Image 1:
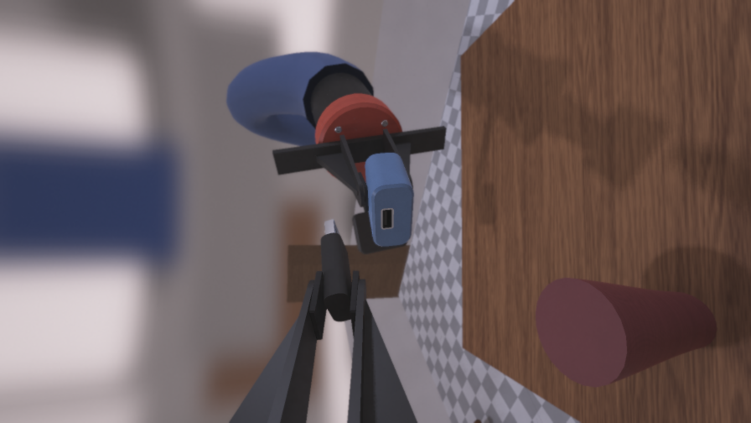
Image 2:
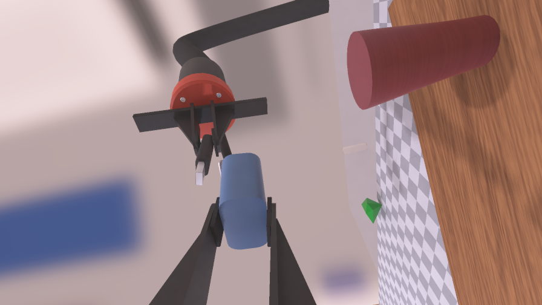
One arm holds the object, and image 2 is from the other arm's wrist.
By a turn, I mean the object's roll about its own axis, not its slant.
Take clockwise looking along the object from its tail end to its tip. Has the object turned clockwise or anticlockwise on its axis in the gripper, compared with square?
anticlockwise
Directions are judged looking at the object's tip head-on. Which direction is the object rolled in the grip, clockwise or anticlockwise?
clockwise
